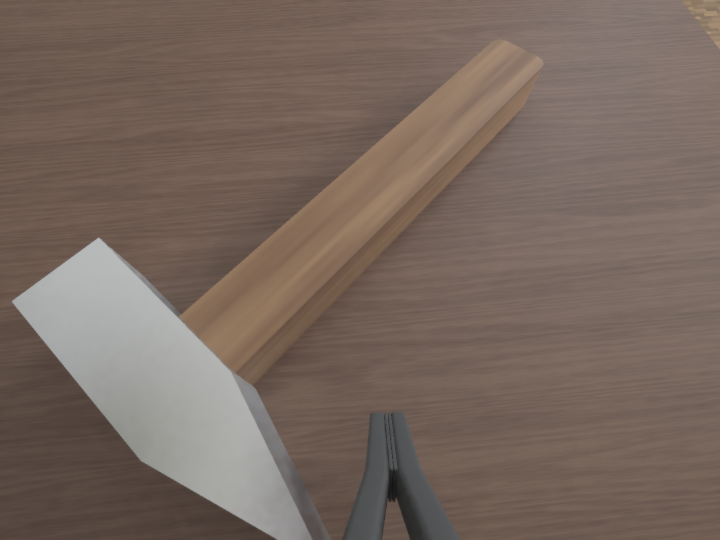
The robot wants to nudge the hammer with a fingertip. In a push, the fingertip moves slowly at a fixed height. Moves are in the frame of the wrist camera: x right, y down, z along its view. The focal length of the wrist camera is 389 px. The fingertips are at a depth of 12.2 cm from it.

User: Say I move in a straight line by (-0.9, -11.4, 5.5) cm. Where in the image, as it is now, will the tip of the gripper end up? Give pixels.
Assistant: (358, 127)

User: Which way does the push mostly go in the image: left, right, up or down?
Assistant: up

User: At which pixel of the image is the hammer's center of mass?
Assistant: (196, 353)

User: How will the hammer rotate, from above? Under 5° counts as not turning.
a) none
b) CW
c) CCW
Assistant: c
